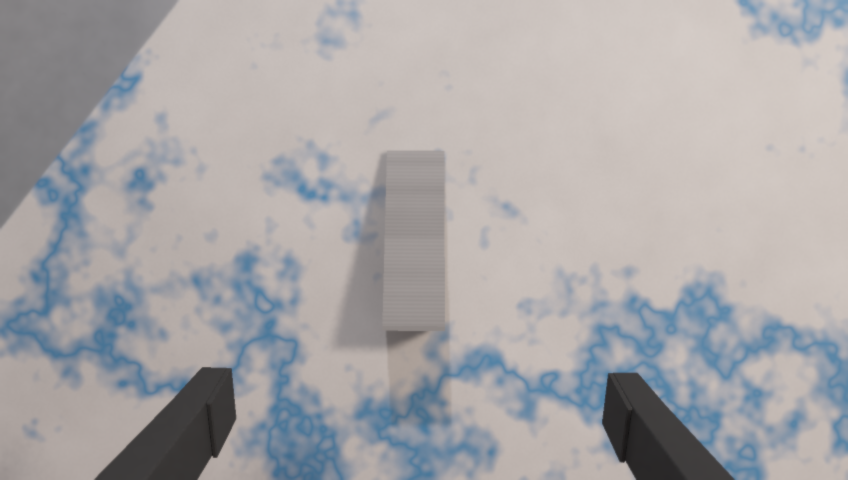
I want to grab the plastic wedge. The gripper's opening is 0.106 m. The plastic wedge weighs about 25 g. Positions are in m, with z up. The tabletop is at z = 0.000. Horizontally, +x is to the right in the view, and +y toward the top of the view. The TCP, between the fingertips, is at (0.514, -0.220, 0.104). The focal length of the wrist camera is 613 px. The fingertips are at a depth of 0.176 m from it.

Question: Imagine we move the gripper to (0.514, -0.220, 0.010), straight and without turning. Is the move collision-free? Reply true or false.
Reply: true

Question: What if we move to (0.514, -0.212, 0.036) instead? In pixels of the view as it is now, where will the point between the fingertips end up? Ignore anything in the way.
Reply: (420, 338)
